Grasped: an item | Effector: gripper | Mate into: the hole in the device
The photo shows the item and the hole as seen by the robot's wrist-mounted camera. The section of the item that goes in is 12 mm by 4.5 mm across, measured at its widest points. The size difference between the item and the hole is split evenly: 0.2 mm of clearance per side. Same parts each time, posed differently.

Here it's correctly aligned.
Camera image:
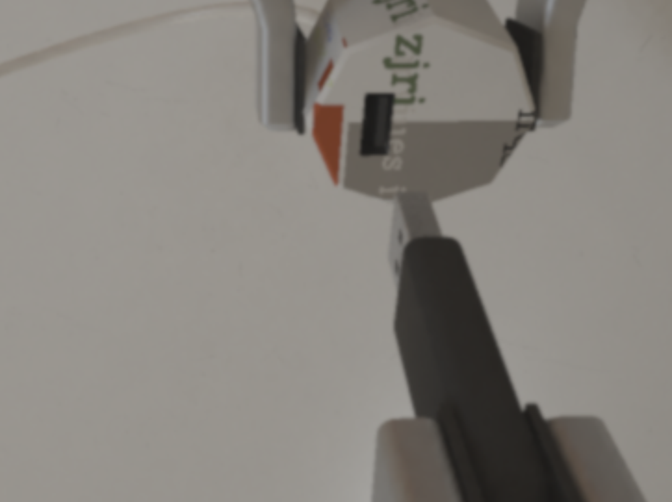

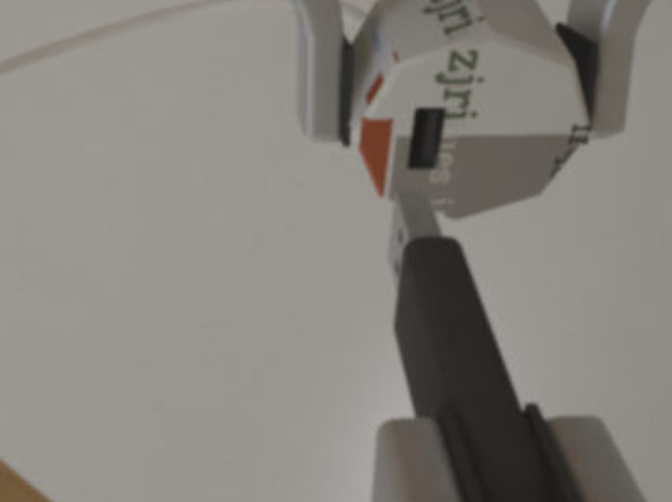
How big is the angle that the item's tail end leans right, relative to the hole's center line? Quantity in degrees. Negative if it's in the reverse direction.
1
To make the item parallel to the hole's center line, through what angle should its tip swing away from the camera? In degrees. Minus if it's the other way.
-3
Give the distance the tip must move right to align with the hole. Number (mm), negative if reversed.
6.3
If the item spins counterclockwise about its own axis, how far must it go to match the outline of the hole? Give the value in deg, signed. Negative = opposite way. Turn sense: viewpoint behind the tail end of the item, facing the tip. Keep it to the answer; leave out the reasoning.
0
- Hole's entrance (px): [426, 139]
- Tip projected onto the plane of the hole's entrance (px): [382, 135]

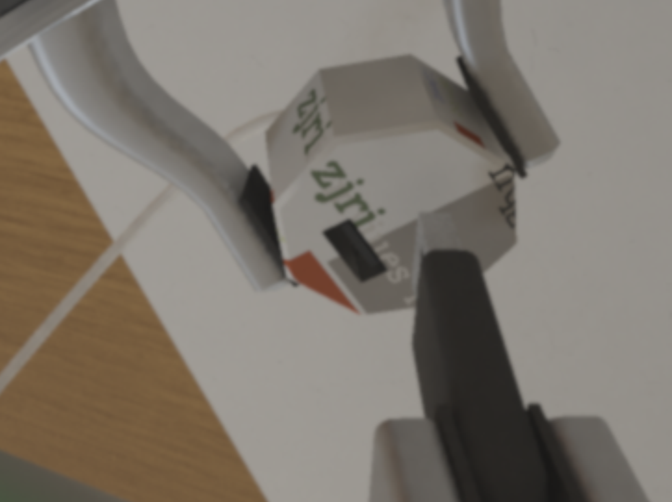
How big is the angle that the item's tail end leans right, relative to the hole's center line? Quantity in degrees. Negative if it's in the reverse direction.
-3
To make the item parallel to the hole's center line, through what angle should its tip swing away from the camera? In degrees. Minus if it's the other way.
-7
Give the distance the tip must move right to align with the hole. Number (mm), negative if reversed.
-10.6
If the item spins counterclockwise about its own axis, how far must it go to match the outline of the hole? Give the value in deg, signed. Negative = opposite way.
33
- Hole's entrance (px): [355, 251]
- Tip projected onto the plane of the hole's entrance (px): [421, 218]

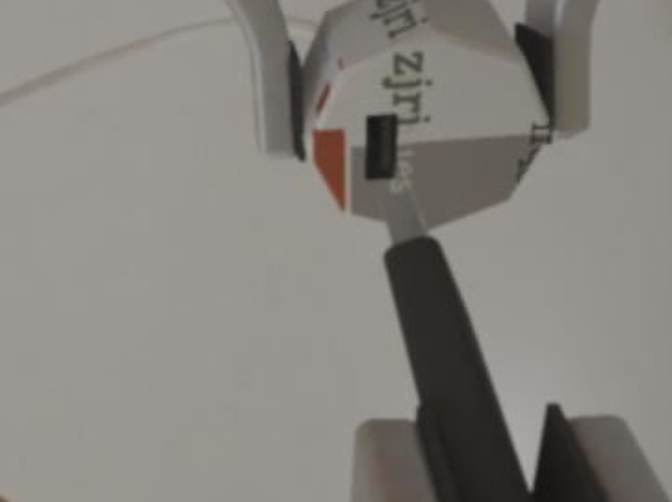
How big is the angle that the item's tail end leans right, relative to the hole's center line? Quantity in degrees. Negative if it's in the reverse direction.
0
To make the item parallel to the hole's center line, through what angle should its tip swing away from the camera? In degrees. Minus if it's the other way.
0
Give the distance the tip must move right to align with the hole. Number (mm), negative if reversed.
-0.5
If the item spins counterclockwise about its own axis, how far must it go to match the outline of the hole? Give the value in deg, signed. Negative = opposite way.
-19
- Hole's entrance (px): [381, 147]
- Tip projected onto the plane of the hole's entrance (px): [386, 154]
